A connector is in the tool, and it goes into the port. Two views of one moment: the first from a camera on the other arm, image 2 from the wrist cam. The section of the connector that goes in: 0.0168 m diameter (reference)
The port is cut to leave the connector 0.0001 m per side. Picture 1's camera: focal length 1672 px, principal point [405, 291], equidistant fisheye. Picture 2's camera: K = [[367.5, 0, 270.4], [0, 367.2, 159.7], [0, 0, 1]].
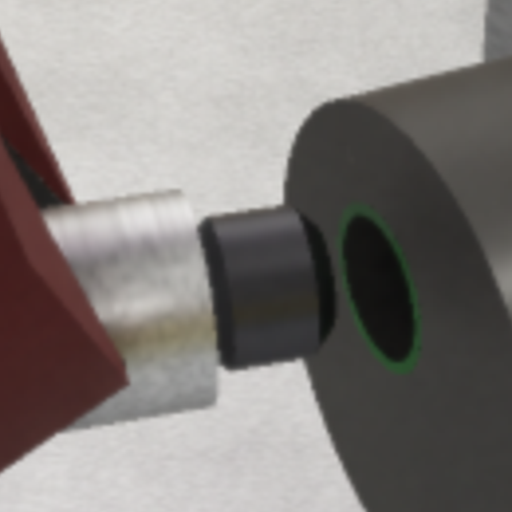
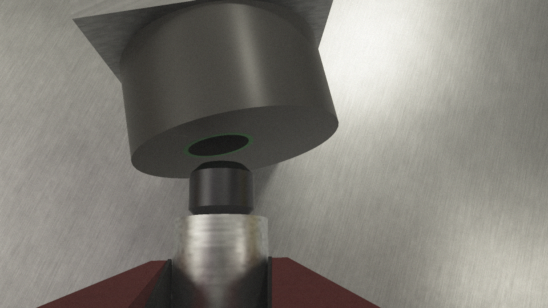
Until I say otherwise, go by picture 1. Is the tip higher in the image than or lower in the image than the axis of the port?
Higher
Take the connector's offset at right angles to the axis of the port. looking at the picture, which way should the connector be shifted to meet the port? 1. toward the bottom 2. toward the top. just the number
1
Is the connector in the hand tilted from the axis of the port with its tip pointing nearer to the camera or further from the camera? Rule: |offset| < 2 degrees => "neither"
Nearer
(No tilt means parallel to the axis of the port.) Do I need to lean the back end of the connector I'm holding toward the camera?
Yes.
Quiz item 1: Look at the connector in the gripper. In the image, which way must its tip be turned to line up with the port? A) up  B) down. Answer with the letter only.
A
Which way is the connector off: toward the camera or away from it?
Toward the camera, 2.7 mm.
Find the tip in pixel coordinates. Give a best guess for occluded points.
[321, 277]
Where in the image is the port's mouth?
[378, 288]
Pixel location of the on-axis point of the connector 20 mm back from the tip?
[138, 306]
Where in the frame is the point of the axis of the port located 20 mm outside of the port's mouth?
[211, 340]
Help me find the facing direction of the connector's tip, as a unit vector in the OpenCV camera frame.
[0.95, -0.16, 0.27]
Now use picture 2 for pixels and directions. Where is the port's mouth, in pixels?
[218, 145]
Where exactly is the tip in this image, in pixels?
[222, 166]
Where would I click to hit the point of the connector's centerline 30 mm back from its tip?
[220, 285]
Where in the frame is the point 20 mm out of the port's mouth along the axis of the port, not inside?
[232, 216]
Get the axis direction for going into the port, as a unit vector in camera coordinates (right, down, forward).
[-0.21, -0.95, 0.24]
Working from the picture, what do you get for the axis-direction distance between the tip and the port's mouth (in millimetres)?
7.0 mm
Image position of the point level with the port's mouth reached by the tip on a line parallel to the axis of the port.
[217, 141]
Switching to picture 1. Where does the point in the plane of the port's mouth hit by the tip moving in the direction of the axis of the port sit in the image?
[379, 260]
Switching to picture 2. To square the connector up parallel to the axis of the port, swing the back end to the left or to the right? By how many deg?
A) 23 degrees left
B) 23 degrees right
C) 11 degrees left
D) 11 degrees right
D
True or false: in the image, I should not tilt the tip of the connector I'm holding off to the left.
False
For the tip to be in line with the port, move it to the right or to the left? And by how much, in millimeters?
Right, 0.1 mm
